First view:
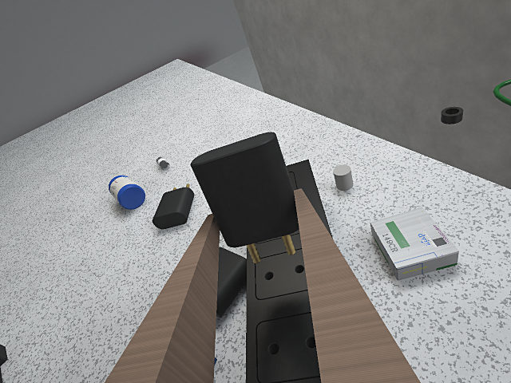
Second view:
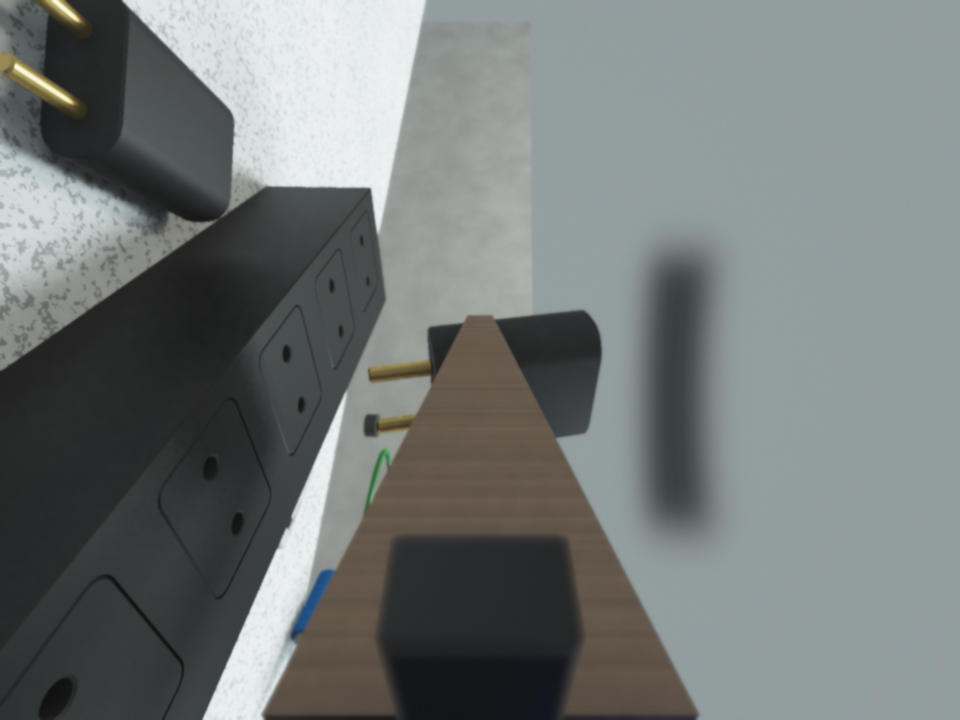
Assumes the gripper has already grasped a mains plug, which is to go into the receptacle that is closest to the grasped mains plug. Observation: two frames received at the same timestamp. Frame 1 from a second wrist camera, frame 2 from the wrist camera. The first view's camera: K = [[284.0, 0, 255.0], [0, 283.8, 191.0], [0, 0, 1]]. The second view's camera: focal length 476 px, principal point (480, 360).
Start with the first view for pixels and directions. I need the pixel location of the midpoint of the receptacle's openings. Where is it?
(283, 272)
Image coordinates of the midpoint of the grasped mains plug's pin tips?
(274, 257)
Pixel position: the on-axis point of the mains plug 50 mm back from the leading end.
(241, 172)
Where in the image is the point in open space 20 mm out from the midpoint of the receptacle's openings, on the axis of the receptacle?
(274, 252)
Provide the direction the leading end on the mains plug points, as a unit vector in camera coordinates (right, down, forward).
[0.33, 0.87, 0.37]
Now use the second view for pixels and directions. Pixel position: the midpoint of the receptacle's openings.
(294, 380)
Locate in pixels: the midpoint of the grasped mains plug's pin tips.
(373, 402)
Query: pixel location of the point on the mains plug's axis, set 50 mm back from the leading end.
(543, 379)
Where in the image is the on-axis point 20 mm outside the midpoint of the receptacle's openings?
(362, 382)
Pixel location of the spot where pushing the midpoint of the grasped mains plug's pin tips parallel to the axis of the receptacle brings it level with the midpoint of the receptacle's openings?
(286, 399)
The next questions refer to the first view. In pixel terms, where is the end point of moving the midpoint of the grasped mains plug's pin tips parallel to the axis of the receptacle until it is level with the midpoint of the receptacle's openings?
(287, 282)
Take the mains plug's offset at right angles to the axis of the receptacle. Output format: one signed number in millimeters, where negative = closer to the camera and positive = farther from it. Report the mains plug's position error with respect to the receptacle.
-7.3
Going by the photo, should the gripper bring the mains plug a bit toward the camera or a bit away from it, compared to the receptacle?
A bit away from the camera, 7.3 mm.
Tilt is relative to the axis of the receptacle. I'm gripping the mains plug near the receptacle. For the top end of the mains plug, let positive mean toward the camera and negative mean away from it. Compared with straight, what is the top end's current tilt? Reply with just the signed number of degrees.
-14
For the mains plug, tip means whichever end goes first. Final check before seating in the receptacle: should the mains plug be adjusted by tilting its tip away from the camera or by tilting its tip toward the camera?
It should be adjusted by tilting its tip 14° away from the camera.
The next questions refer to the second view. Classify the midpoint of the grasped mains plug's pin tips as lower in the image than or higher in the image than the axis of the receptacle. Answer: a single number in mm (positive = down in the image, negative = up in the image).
5.6
